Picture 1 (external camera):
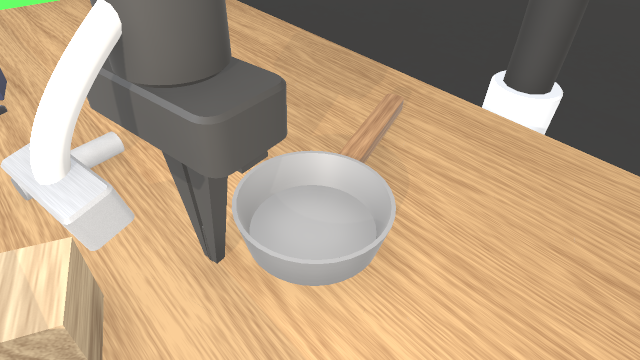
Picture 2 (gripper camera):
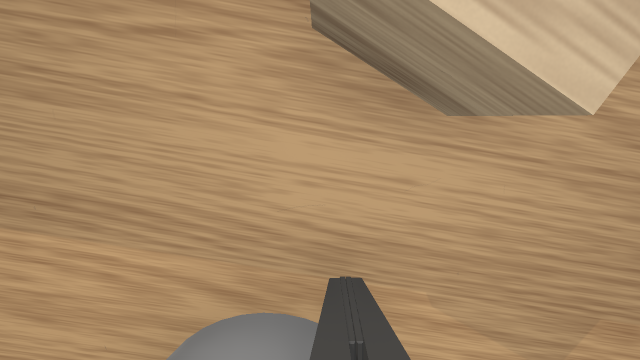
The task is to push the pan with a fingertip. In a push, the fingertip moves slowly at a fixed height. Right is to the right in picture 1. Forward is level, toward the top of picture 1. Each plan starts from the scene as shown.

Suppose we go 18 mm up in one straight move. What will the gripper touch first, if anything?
Nothing

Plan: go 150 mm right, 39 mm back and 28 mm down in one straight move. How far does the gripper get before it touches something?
About 18 mm

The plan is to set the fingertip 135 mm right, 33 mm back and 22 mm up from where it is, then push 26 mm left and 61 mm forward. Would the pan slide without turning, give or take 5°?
No.

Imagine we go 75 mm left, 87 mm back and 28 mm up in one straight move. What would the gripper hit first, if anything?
The cube

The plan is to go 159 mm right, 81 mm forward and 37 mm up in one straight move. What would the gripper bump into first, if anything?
The pan

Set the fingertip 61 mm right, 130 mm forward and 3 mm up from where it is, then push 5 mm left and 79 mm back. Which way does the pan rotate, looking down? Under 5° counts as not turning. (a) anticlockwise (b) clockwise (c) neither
a

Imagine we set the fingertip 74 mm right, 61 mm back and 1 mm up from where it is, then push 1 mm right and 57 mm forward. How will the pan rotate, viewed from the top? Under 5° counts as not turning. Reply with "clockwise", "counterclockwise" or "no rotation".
no rotation

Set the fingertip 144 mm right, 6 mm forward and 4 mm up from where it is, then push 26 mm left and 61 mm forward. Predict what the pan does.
It slides, and turns counterclockwise by about 30° (seen from above).

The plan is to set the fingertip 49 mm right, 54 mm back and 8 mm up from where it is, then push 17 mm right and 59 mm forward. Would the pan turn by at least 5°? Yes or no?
No

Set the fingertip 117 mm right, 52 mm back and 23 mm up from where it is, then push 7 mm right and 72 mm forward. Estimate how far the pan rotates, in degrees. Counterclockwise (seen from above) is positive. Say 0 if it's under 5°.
17

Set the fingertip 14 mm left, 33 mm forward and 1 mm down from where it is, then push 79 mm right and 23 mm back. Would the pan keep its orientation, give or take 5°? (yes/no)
no

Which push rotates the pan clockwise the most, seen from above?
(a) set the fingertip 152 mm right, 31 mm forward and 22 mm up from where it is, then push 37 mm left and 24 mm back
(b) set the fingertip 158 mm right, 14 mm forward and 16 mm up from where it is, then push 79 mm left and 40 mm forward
(a)

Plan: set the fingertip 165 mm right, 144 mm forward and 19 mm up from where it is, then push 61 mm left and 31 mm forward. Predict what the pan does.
It slides, and turns counterclockwise by about 25° (seen from above).
